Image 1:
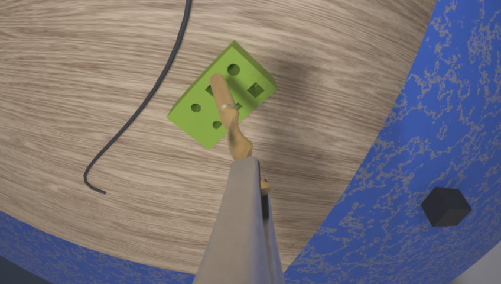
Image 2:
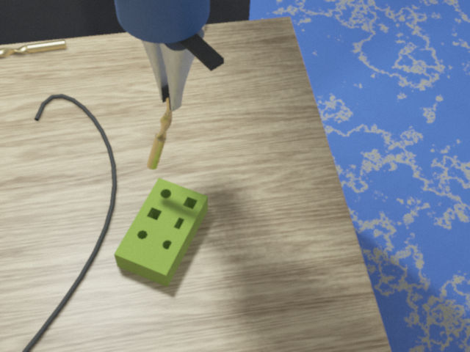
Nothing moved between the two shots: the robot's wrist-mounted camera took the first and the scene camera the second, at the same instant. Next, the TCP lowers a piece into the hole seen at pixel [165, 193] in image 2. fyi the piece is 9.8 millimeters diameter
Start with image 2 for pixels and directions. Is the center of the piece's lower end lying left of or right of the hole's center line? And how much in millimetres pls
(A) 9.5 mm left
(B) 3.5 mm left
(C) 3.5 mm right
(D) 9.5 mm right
A
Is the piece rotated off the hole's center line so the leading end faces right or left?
Left
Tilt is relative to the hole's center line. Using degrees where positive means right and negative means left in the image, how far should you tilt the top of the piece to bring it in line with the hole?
-15°
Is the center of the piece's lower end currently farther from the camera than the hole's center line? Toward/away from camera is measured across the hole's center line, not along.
Yes
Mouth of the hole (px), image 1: [233, 70]
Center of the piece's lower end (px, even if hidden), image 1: [216, 79]
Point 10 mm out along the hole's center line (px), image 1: [232, 74]
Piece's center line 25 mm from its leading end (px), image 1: [223, 96]
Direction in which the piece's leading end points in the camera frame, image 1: [-0.25, -0.60, 0.76]
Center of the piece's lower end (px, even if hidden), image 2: [152, 166]
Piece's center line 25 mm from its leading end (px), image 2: [157, 149]
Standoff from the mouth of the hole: 39.7 mm
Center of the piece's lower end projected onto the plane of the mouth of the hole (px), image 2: [155, 189]
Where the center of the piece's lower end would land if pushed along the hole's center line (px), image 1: [223, 61]
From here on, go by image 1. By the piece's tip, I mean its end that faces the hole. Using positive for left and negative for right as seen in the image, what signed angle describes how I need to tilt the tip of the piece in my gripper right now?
-15°
